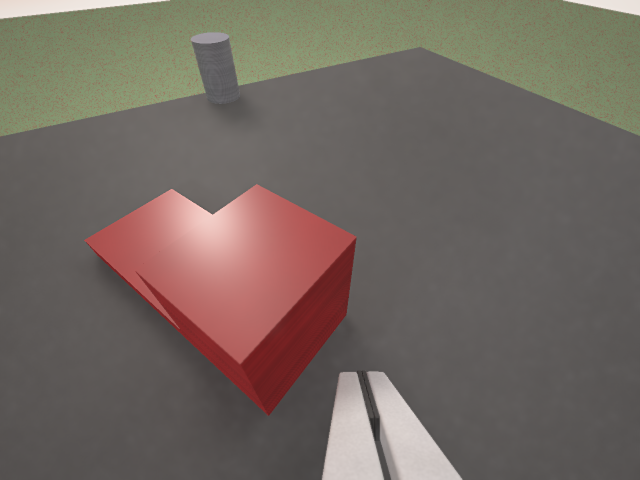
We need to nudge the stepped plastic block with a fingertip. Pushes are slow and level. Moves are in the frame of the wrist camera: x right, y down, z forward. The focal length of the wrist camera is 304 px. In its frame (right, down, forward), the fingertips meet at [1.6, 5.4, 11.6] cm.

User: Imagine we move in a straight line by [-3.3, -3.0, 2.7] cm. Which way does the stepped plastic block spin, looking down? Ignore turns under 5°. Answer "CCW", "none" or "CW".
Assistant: CCW

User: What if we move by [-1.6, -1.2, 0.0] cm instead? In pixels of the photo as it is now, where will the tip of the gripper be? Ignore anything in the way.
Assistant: [320, 348]

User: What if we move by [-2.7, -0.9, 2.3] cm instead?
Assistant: [295, 335]

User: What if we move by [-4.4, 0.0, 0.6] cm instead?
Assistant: [250, 372]

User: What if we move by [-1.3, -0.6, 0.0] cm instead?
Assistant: [326, 364]

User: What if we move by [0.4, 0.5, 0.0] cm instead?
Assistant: [372, 392]
